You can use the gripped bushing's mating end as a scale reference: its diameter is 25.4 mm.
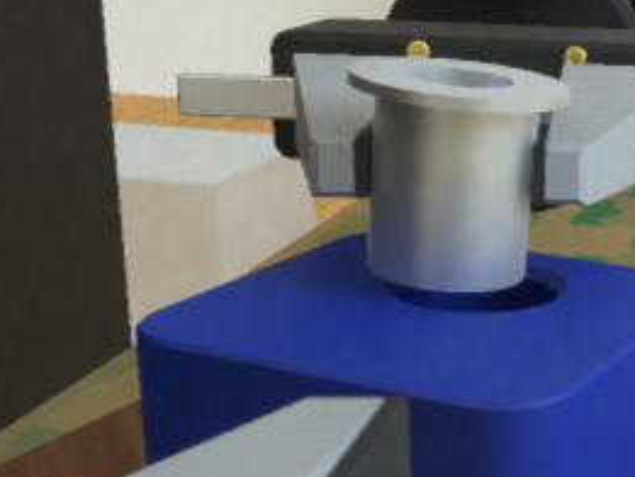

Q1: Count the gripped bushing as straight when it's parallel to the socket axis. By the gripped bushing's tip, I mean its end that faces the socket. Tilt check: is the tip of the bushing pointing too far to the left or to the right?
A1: left

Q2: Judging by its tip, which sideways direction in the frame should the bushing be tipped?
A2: Right

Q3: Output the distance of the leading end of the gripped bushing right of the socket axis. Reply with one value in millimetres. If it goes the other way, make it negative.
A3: -5.0
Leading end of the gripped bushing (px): [446, 267]
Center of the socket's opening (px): [477, 284]
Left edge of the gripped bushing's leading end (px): [366, 261]
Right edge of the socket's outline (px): [556, 284]
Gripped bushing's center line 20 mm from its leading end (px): [455, 147]
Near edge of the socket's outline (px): [478, 309]
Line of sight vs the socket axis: 73°
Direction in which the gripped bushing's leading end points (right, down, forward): [-0.12, 0.94, 0.32]
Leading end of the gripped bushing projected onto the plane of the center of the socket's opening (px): [446, 282]
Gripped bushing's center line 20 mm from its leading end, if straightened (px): [445, 146]
